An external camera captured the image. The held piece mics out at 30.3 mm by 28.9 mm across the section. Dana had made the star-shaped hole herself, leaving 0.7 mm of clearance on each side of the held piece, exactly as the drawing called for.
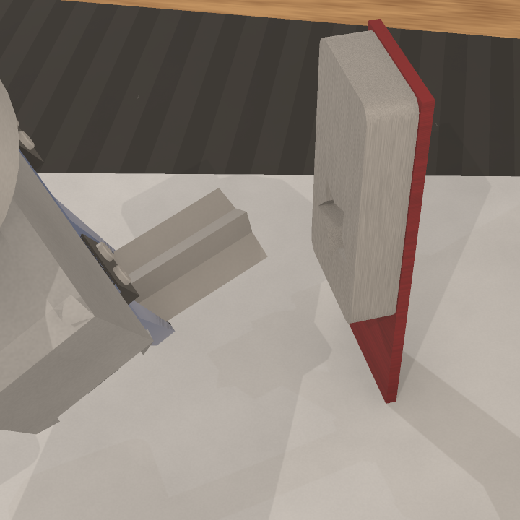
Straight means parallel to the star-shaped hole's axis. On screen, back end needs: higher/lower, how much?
Higher, 21°
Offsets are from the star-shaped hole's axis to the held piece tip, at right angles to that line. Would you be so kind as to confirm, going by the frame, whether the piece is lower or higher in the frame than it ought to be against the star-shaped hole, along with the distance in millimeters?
Higher, 5 mm
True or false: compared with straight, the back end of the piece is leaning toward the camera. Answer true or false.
true
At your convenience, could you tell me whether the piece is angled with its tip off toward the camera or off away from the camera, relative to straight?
Away
